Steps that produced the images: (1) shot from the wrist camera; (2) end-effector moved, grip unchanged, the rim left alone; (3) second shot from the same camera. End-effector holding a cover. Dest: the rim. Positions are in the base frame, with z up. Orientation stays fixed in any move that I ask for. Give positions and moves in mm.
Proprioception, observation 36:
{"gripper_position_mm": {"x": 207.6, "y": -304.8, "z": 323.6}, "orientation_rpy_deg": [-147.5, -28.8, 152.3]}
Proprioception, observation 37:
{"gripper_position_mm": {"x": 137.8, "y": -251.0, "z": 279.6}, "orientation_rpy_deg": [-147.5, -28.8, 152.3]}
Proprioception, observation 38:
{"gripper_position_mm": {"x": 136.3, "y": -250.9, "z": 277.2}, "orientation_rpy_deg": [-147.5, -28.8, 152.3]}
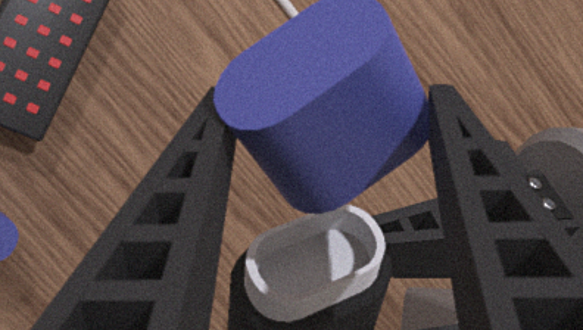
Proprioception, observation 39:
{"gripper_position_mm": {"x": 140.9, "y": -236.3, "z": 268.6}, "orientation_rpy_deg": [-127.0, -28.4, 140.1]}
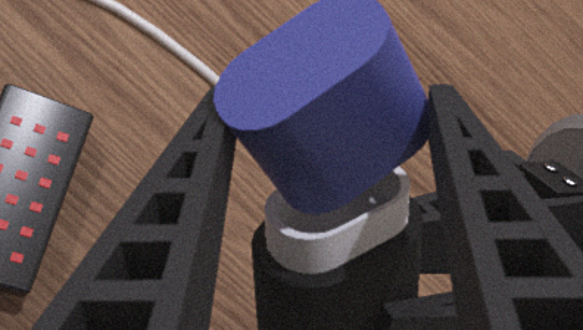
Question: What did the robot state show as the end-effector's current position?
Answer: {"x": 140.9, "y": -236.3, "z": 268.6}
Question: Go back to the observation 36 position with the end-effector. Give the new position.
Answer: {"x": 207.6, "y": -304.8, "z": 323.6}
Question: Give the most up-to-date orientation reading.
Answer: [-127.0, -28.4, 140.1]
